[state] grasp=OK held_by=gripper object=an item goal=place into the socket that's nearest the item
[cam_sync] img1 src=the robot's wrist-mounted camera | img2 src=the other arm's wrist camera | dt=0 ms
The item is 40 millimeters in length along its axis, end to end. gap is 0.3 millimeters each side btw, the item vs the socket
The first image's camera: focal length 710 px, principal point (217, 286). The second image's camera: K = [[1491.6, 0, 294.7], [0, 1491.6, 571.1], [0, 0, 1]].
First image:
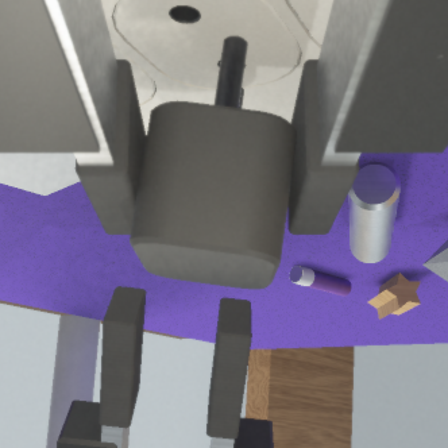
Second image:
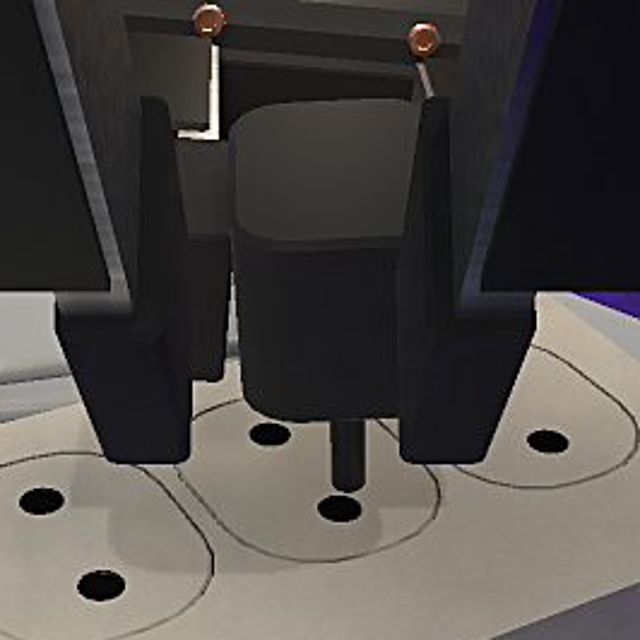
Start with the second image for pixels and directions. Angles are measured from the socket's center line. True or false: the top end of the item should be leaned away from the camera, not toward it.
True
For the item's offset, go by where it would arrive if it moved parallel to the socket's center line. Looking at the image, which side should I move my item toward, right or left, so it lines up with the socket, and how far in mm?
Left, 5.1 mm
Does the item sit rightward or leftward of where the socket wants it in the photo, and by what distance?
Rightward, 5.1 mm
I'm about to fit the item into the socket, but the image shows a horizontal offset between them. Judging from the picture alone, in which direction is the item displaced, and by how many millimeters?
Right, 5.1 mm.
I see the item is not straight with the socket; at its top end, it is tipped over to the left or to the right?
It is tipped to the left.
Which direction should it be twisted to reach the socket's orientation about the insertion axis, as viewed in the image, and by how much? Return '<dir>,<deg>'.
counterclockwise,27
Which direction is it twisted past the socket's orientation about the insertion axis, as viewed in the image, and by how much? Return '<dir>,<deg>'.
clockwise,27
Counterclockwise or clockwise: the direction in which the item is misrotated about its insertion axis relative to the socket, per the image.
clockwise
